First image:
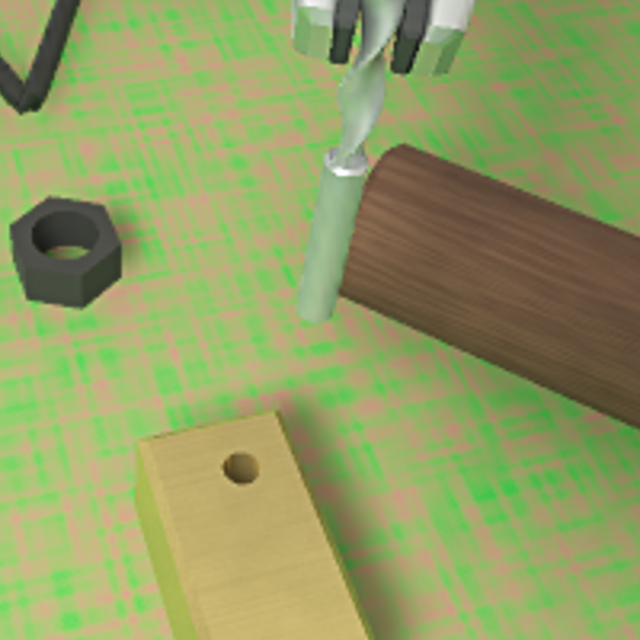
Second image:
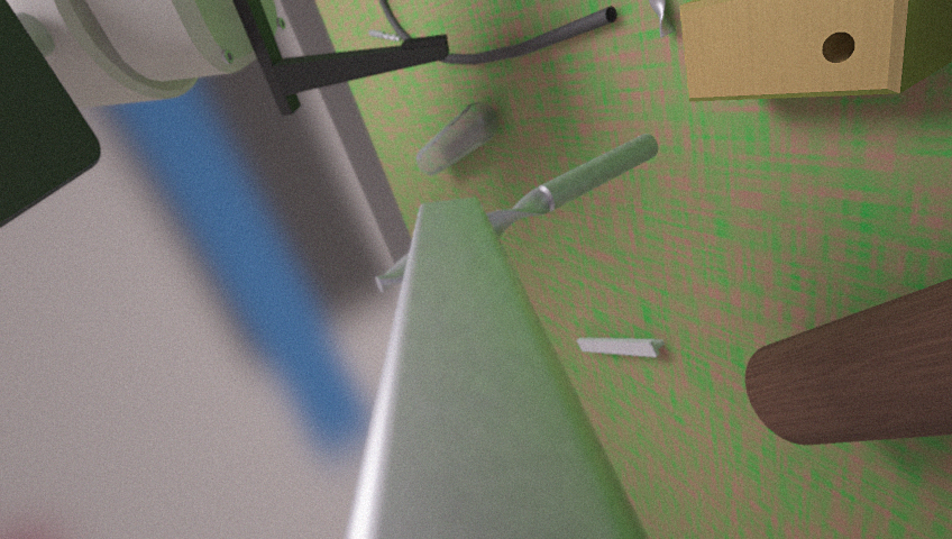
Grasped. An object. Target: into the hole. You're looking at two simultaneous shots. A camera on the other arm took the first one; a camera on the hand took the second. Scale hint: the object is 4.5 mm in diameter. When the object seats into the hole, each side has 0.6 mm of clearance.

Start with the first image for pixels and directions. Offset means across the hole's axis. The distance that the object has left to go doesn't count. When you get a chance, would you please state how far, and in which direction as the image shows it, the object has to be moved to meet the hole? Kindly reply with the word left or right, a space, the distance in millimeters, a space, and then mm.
left 5.4 mm

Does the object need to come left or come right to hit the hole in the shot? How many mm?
Left, 5.4 mm

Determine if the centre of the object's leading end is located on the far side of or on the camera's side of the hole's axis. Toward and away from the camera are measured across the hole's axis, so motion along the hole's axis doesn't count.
camera's side

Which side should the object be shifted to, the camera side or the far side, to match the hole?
The far side, 4.3 mm.
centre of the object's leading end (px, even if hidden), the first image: (314, 310)
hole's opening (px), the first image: (241, 468)
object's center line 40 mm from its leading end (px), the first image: (376, 21)
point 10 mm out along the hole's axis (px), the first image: (247, 431)
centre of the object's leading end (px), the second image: (649, 145)
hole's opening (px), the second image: (838, 47)
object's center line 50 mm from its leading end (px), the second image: (398, 274)
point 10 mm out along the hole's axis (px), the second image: (806, 64)
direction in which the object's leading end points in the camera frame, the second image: [0.83, -0.45, 0.32]
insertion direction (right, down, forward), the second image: [0.83, -0.45, 0.32]
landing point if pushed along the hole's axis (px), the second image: (803, 65)
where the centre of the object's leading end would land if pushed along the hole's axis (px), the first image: (272, 500)
